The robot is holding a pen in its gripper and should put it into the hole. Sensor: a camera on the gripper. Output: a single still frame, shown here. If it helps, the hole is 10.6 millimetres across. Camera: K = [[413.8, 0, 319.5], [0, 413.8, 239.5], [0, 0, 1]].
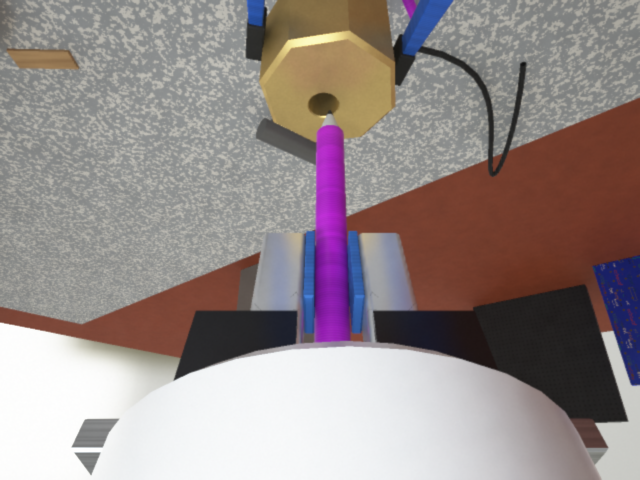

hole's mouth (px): (323, 105)
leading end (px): (329, 111)
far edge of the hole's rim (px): (323, 116)
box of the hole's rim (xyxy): [308, 93, 338, 116]
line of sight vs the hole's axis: 43 deg
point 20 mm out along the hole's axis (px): (323, 148)
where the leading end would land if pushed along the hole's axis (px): (329, 110)

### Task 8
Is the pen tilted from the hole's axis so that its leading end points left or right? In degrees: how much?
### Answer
0 deg

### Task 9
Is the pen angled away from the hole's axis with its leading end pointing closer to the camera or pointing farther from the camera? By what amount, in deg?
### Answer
0 deg

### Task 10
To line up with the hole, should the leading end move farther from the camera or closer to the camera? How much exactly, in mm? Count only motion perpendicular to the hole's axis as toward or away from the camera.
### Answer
closer, 2.5 mm

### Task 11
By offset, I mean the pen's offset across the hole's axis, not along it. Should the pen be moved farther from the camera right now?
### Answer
No
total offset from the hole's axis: 3.3 mm
